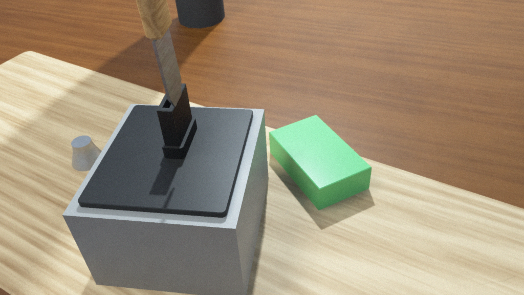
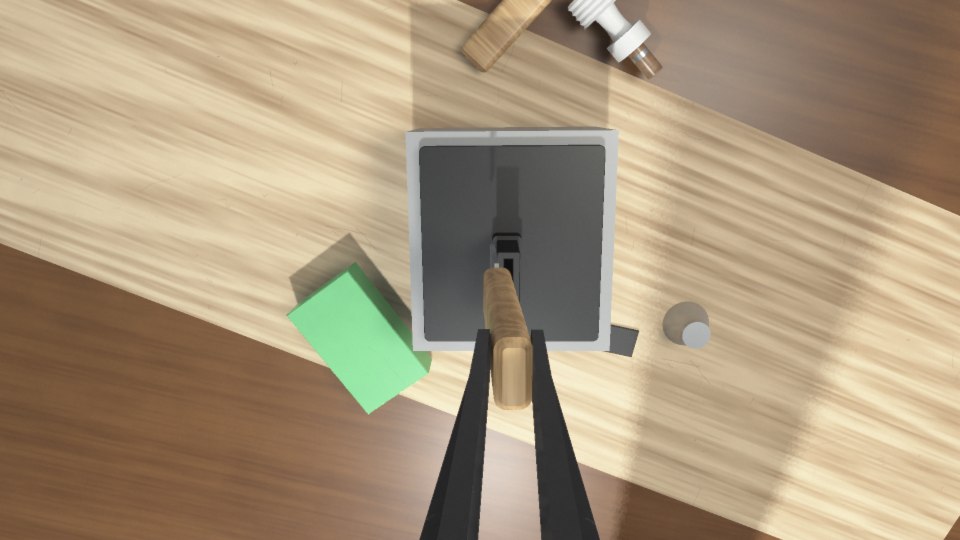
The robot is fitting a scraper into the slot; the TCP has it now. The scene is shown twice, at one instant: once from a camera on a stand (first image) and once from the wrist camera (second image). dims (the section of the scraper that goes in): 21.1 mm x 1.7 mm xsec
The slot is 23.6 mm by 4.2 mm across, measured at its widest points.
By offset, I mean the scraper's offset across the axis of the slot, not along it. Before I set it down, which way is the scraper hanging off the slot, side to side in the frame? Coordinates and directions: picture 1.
Right

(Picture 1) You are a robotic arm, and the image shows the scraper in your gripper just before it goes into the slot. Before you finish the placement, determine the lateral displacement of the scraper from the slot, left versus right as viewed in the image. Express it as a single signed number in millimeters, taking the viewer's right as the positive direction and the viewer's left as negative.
+3 mm

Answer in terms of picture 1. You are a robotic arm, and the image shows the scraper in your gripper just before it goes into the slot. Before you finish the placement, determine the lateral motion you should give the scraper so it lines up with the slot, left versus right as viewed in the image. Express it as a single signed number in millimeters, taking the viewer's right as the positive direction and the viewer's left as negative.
-3 mm

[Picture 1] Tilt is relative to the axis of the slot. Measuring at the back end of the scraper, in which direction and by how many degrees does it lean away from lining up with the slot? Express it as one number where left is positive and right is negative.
+2°

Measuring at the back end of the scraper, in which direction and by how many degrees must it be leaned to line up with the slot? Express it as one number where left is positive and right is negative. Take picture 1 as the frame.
-2°

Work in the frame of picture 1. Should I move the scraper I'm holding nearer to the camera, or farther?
I should move it farther.
